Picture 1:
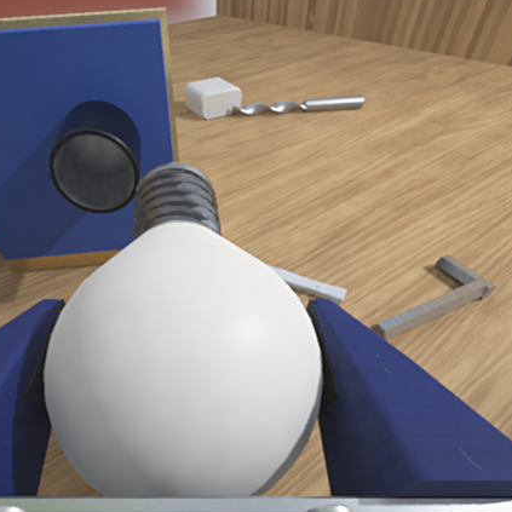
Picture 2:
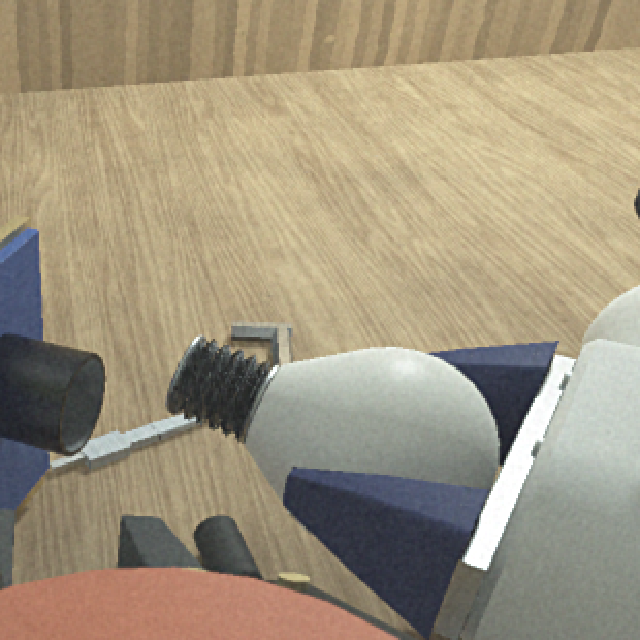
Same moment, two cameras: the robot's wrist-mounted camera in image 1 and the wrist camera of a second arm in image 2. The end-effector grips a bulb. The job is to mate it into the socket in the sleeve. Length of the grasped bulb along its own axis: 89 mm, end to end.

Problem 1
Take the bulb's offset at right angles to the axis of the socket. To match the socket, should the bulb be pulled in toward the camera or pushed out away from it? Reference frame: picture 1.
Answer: Pushed out
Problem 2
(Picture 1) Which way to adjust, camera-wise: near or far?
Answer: Far.
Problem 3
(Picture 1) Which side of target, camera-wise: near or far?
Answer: Near.
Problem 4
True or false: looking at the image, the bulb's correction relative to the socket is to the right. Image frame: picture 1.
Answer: False
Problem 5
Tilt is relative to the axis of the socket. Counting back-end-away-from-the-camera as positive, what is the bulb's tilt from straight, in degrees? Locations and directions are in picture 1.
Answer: 10 degrees
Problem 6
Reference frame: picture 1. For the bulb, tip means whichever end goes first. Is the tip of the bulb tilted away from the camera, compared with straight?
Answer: No
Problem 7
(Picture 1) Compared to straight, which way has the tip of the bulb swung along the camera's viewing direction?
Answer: Toward the camera
